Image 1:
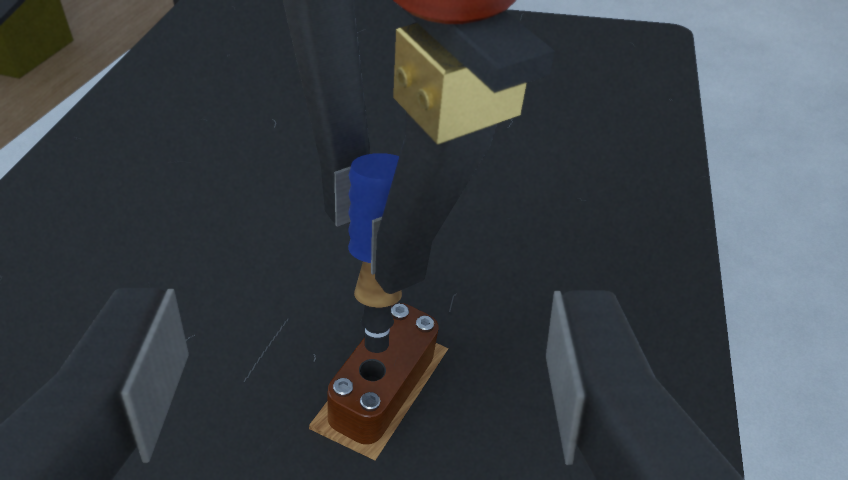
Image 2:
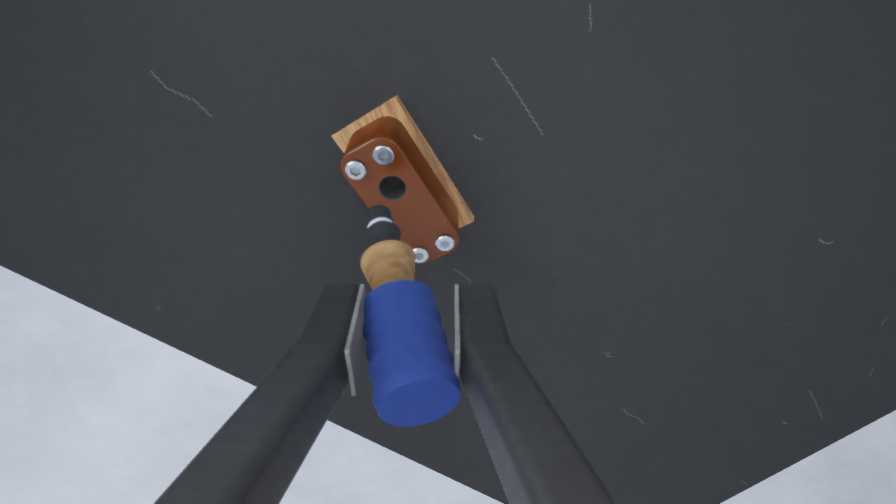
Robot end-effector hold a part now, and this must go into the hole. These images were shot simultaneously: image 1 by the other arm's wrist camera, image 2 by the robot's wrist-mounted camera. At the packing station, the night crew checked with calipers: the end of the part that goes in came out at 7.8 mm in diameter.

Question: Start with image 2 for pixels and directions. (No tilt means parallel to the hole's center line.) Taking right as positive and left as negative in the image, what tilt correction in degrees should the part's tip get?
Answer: 14.8°

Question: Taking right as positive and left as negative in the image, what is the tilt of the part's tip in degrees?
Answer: -14.8°

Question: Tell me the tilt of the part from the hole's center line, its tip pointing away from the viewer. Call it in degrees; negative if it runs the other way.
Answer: -2.4
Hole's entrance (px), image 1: (372, 370)
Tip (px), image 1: (376, 345)
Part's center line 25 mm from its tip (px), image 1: (378, 280)
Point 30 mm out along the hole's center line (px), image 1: (377, 313)
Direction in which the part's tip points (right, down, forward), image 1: [-0.05, 0.86, 0.51]
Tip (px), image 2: (377, 214)
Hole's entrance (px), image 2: (392, 188)
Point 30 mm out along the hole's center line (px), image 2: (382, 242)
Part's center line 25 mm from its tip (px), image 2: (390, 273)
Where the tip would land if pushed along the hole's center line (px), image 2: (384, 185)
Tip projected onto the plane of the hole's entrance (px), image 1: (373, 376)

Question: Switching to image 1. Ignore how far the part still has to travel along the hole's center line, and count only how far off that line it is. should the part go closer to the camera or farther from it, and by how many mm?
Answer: farther from the camera, 3 mm

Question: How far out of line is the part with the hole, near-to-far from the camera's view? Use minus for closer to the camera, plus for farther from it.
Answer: -3 mm
